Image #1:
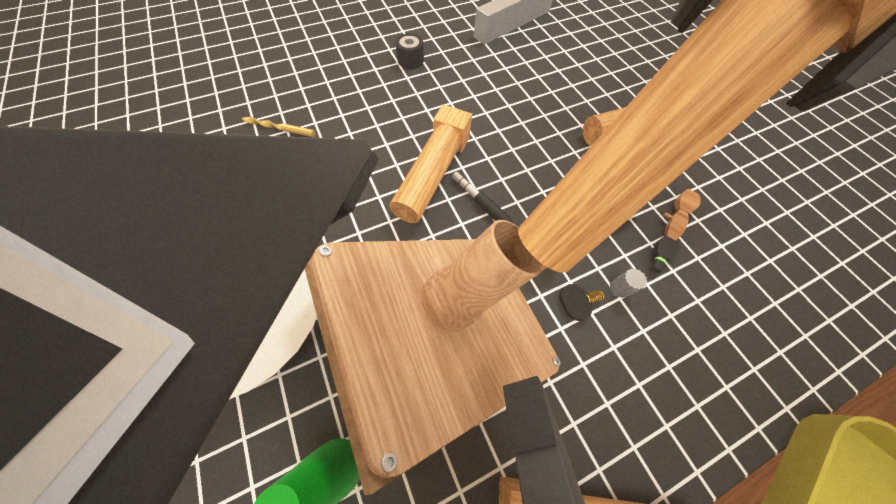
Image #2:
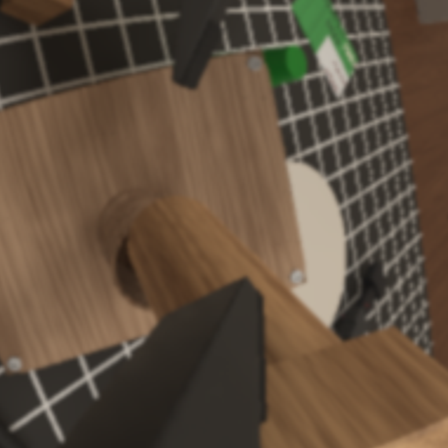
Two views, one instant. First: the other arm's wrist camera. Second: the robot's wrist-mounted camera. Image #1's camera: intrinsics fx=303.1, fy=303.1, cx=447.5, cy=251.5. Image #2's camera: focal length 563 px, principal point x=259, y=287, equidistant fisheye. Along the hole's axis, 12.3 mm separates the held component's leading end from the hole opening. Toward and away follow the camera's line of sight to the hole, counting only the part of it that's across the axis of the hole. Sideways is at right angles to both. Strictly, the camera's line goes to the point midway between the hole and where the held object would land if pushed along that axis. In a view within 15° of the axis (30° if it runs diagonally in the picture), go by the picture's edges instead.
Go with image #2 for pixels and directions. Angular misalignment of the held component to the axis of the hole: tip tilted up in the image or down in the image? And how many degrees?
7 degrees up
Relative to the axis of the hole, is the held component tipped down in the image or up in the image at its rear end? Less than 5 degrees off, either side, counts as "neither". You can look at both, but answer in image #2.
down
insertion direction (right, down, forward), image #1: [-0.55, 0.55, 0.62]
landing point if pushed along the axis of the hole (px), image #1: x=522, y=263
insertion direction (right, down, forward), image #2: [-0.31, -0.28, 0.91]
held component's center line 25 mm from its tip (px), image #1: x=592, y=200
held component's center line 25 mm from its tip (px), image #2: x=197, y=275
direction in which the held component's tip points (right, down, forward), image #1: [-0.49, 0.65, 0.58]
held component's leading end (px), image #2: x=174, y=241
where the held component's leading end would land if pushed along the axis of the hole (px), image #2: x=167, y=233
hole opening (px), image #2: x=161, y=264
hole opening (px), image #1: x=517, y=246
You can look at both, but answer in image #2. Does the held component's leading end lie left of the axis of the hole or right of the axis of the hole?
right
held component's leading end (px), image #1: x=544, y=247
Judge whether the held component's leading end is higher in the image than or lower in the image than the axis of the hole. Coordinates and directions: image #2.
higher
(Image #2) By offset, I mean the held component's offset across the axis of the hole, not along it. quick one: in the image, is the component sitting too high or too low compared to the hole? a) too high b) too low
a
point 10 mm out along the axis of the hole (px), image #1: x=534, y=233
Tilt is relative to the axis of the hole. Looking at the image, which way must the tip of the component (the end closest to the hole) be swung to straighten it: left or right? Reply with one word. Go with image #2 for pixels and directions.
right
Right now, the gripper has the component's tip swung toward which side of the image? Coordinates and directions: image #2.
Left
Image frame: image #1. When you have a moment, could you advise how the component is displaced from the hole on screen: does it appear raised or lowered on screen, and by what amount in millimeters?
Lowered, 7.0 mm
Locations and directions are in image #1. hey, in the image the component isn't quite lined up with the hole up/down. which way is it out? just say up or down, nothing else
down
